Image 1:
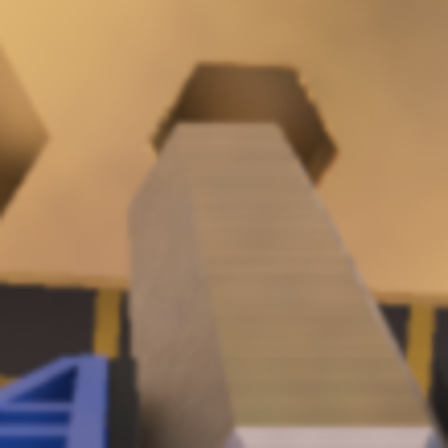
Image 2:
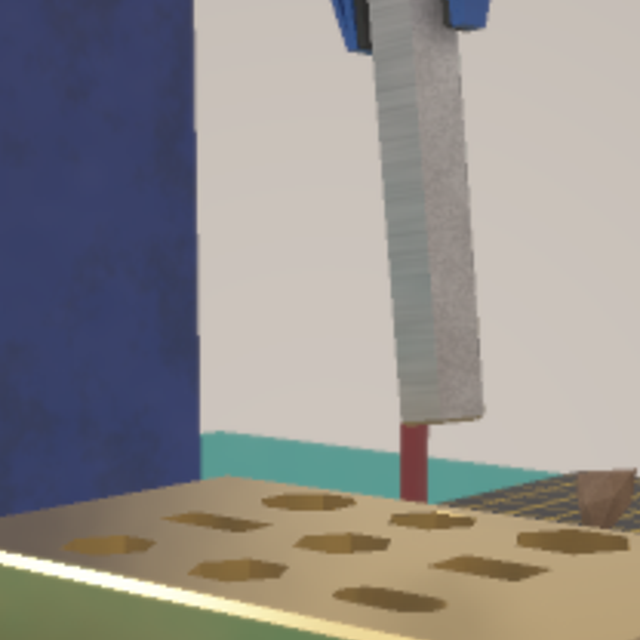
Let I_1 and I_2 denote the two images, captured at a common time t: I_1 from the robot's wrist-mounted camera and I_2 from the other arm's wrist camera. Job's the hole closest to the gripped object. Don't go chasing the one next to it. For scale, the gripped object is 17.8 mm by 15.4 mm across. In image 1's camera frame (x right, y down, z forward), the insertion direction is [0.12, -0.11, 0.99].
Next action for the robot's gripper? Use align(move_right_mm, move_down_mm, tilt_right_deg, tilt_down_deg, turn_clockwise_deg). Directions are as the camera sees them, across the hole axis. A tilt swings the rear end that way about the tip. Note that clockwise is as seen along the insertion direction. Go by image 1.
align(0.3, -2.8, -7, -1, 2)
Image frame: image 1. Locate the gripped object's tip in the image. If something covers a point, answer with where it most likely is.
(226,206)
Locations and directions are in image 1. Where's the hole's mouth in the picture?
(243,147)
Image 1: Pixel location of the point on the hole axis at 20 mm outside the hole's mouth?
(229,178)
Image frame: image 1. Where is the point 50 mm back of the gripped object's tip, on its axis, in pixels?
(262,337)
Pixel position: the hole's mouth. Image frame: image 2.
(432,520)
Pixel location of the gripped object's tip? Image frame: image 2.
(443,421)
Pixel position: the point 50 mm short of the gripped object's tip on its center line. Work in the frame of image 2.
(423,153)
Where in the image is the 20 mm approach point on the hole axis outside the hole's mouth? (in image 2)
(434,416)
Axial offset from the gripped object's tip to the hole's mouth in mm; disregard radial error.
18.7 mm
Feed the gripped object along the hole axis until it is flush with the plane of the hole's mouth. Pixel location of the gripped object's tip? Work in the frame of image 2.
(441,518)
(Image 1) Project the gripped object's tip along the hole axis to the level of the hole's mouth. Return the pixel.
(239,175)
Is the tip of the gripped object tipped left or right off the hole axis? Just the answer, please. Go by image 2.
Right
